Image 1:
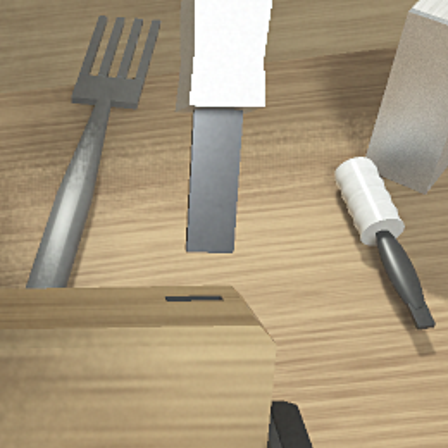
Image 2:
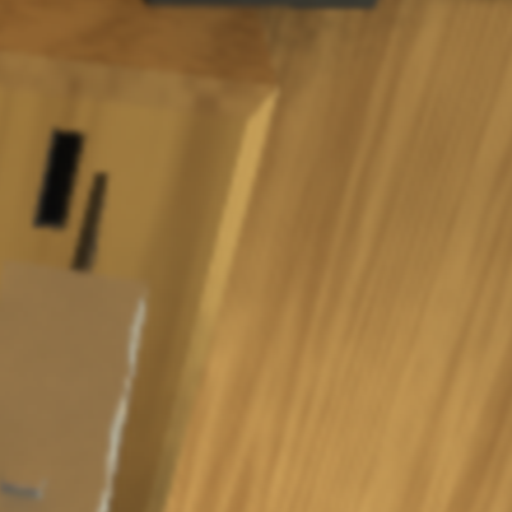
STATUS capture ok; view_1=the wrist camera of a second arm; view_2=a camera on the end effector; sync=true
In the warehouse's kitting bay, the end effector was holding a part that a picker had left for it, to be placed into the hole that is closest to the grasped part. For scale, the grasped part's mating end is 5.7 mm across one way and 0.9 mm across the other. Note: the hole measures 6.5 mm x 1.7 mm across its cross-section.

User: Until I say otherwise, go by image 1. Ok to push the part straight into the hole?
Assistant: Not yet. Tilt the part's rear end 11 degrees toward the viewer, pivoting on its tip. Roll it 3 degrees clockwise, as seen from its rear end. Shift the part 1.5 mm to the left and 1.4 mm away from the viewer. Then slide it straight in.
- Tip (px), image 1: (209, 252)
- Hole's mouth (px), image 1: (193, 298)
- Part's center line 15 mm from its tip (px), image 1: (217, 120)
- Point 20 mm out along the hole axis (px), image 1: (203, 129)
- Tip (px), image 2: (95, 213)
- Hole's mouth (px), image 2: (58, 180)
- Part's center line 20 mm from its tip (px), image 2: (56, 370)
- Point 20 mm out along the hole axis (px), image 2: (79, 348)
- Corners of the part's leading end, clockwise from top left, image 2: (95, 169), (109, 171), (96, 255), (82, 253)
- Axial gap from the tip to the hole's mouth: 6.1 mm
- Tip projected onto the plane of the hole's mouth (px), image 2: (89, 165)
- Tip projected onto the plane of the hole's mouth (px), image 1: (206, 302)
